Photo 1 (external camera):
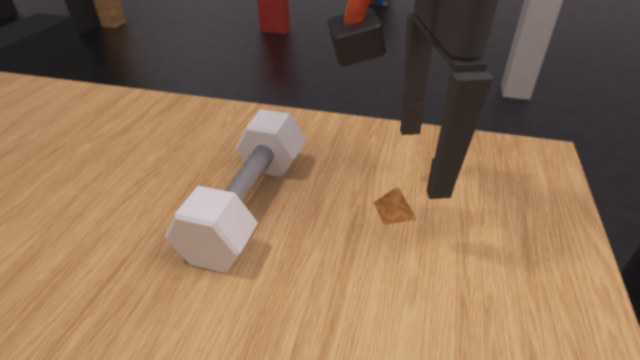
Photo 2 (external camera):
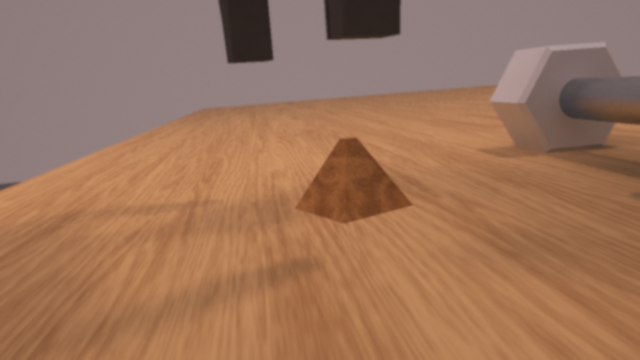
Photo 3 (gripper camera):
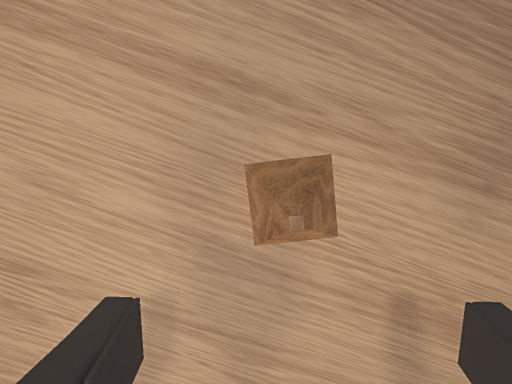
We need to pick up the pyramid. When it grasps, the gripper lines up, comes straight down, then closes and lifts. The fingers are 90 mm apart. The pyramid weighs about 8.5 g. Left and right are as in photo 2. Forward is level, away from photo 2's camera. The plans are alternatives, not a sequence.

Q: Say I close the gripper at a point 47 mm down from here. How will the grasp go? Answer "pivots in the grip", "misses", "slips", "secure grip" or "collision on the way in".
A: misses

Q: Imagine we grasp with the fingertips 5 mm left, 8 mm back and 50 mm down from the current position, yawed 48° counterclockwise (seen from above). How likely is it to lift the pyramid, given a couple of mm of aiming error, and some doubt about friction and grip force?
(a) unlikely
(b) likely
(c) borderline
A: a

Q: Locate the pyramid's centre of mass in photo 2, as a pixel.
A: (351, 187)

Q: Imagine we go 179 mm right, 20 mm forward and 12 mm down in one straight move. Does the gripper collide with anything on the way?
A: Yes

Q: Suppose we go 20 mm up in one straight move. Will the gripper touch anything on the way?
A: No.

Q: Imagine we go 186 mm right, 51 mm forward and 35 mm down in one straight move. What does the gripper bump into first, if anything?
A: The dumbbell

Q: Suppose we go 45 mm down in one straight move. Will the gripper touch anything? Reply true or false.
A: false
